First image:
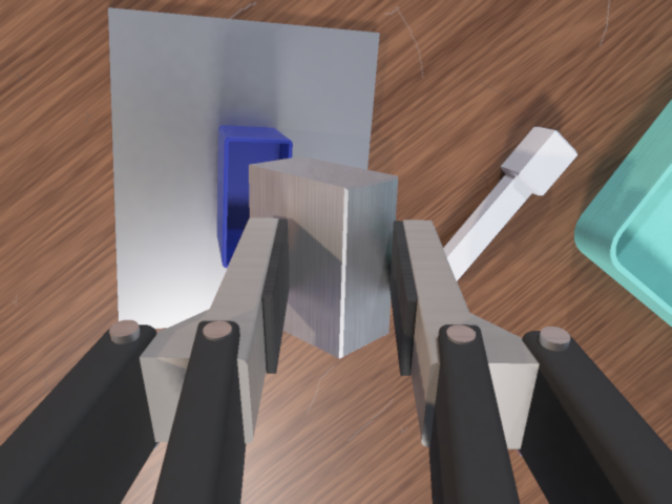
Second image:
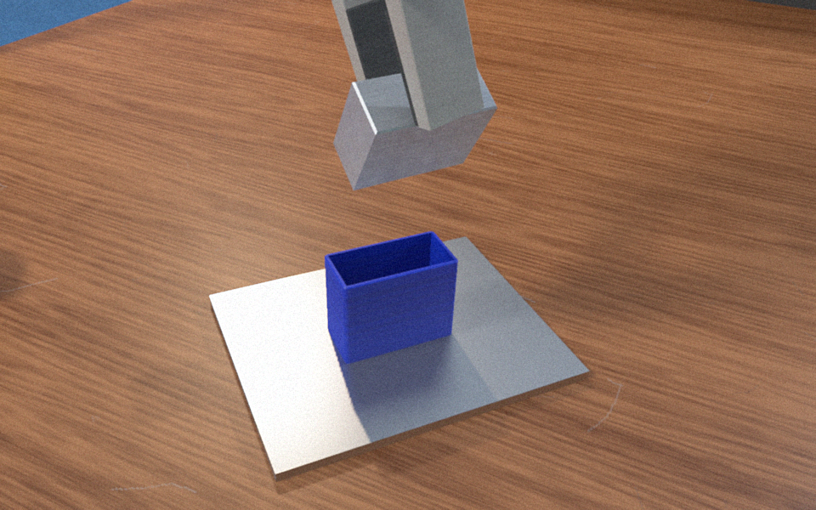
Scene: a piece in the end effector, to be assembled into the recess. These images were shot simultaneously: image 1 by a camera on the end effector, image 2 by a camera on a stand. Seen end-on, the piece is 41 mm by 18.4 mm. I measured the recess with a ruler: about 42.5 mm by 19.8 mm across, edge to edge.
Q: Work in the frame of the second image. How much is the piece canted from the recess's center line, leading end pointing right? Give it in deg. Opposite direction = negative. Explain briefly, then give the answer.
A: Leading end at (399, 154)
10 mm back along its center line: (406, 138)
If it were straight, that would be at (399, 127)
The difference has a component of 7.1 px right
At about 3.06 px/mm, that's 7.1 / 3.06 = 2.3 mm
Its tail end leans asin(2.3 / 10) = 13° that way, so its leading end points left
Final answer: -13
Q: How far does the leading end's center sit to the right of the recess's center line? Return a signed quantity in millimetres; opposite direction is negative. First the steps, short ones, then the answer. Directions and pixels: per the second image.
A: Leading end at (399, 154), recess at (391, 257)
Gap along the axis ≈ 42.2 mm
Pushed straight in, it lands at (396, 257)
Its miss has a component of 4.7 px right
Scale that way ≈ 2.71 px/mm
Offset = 4.7 / 2.71 = 1.7 mm
Final answer: 1.7
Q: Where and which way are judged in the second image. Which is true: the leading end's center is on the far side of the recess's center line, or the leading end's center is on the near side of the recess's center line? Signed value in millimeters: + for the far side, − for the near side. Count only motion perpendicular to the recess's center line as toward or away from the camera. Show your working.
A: The second image: leading end at (399, 154), recess at (391, 257)
The first image: leading end at (275, 235), recess at (257, 205)
Let g be the gap along the axis, d the offset away from the second image's camera, and s the offset to the right in the second image
s ≈ 1.7 mm
In the second image it looks 34.9 mm out along the axis: 0.82 g + 0.58 d = 34.9
In the first image it looks 9.4 mm out along the axis: 0.26 g - 0.76 d - 0.6 s = 9.4
Solving: g = 42.1 mm, d = 0.7 mm
Final answer: 0.7
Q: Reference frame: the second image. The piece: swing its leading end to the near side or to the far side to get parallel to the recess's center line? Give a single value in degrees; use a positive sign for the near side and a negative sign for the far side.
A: 30
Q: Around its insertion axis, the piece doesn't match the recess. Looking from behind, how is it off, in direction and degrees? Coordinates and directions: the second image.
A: Counter-clockwise by 4°
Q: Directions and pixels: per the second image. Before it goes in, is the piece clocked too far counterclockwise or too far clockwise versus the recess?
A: counterclockwise
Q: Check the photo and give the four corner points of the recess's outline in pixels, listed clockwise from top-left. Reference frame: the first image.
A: (228, 141), (289, 143), (283, 264), (226, 265)
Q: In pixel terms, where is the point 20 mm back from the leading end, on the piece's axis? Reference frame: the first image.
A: (328, 253)
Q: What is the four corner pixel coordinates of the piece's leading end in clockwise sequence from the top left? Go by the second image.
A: (335, 145), (440, 122), (460, 163), (354, 189)
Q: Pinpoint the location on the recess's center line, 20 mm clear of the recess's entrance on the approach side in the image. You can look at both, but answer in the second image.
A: (392, 211)
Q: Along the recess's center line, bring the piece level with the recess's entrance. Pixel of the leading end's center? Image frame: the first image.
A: (257, 200)
